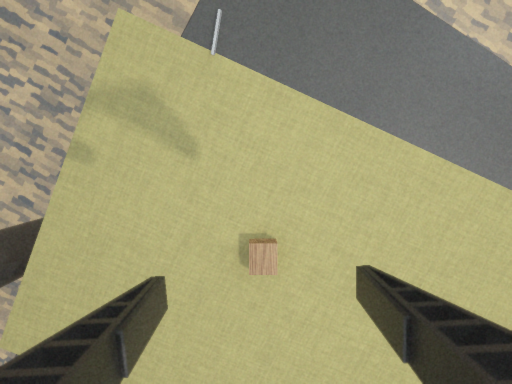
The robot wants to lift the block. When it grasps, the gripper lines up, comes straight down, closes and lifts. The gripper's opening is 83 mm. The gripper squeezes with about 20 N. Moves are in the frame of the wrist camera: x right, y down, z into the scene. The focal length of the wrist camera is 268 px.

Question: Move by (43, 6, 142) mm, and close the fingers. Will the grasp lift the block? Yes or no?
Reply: No

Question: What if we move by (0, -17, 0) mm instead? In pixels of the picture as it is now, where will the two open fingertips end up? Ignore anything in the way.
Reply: (166, 253) and (355, 243)

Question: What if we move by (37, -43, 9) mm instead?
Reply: (250, 193) and (426, 183)
